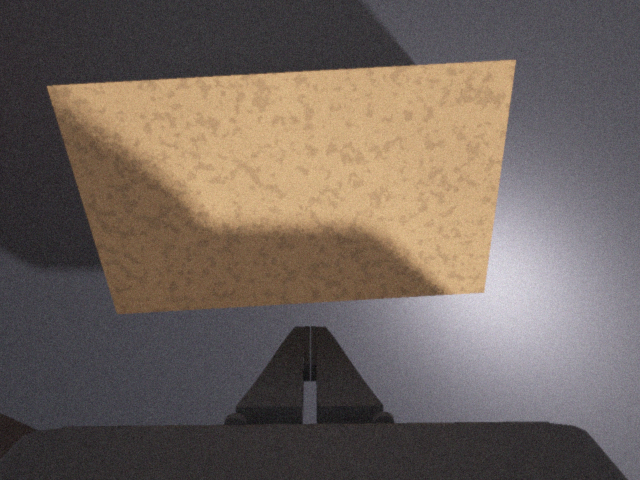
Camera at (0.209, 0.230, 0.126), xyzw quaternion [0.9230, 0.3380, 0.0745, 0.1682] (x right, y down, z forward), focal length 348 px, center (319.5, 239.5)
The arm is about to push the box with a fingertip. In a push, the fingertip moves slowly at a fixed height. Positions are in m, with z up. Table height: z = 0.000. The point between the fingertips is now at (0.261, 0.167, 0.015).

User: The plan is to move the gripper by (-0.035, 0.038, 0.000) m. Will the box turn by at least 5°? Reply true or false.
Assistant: false
